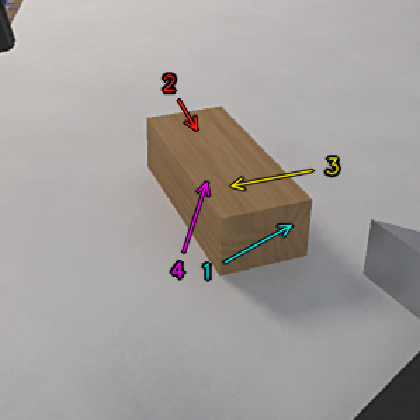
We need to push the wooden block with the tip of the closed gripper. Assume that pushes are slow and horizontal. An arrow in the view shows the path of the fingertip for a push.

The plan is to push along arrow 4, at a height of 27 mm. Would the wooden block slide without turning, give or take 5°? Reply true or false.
false
